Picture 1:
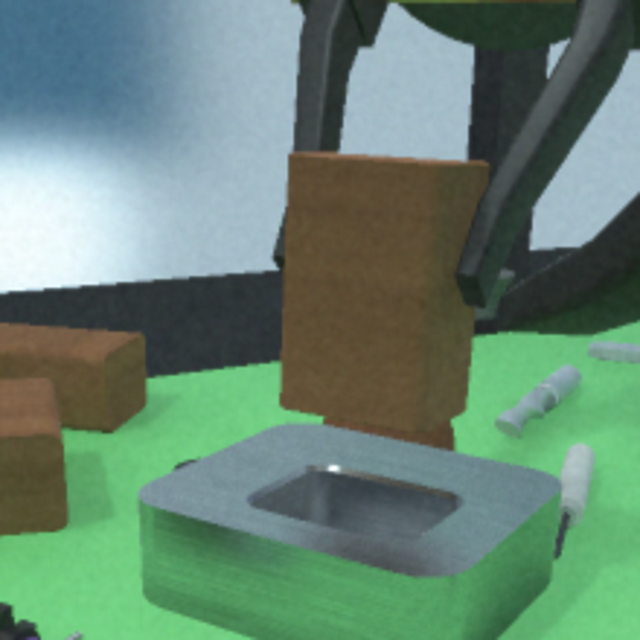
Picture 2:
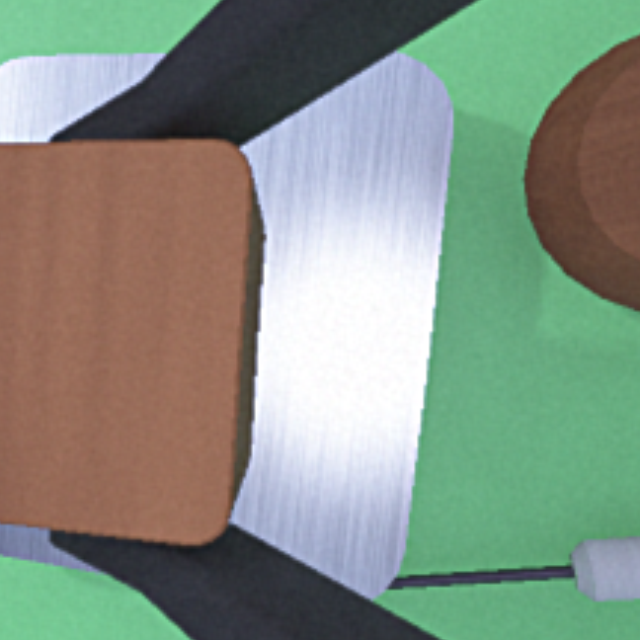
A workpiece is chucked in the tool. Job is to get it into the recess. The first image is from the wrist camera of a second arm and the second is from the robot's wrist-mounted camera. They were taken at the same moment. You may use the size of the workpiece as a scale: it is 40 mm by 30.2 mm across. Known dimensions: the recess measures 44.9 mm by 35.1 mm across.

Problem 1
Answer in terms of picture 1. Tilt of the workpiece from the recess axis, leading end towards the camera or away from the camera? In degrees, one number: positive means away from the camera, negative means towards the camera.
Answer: -3
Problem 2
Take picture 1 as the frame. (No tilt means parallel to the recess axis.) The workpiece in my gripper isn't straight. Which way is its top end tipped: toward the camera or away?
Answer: Away from the camera.
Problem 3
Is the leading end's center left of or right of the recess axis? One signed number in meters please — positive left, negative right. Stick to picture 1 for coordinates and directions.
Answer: -0.003
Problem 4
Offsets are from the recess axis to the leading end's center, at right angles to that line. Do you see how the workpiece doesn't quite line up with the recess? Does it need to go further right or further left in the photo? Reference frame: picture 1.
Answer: It needs to go further left.
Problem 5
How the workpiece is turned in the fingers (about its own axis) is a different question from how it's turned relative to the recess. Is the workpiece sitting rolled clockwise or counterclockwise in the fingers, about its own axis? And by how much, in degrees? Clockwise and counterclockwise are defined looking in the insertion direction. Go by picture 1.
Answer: clockwise, 4°
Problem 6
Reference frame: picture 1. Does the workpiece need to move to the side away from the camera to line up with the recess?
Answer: No
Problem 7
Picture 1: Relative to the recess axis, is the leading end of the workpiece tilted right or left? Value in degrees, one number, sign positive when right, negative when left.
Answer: -1
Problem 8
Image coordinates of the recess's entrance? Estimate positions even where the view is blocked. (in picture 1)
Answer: (355, 499)
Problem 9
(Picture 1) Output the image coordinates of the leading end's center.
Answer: (373, 409)
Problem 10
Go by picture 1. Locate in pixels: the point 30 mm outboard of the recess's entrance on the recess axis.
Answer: (360, 383)
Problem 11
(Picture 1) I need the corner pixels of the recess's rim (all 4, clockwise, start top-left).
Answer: (241, 502), (316, 462), (467, 497), (403, 544)
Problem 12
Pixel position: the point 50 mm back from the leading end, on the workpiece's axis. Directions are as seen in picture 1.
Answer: (387, 200)
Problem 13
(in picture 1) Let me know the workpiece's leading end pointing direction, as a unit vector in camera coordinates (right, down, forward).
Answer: [-0.05, 0.94, 0.35]
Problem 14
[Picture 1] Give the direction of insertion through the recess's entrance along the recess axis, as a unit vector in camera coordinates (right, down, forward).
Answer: [-0.02, 0.92, 0.39]
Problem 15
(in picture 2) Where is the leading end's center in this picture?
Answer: (153, 341)
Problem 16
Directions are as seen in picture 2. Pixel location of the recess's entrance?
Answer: (116, 344)
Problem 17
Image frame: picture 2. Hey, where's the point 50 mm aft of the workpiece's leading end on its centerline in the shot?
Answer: (100, 338)
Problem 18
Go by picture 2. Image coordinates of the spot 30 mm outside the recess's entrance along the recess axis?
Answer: (76, 343)
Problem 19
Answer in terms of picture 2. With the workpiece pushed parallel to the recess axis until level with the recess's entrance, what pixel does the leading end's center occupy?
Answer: (174, 341)
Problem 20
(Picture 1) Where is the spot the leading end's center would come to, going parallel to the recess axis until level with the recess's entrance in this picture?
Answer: (370, 487)
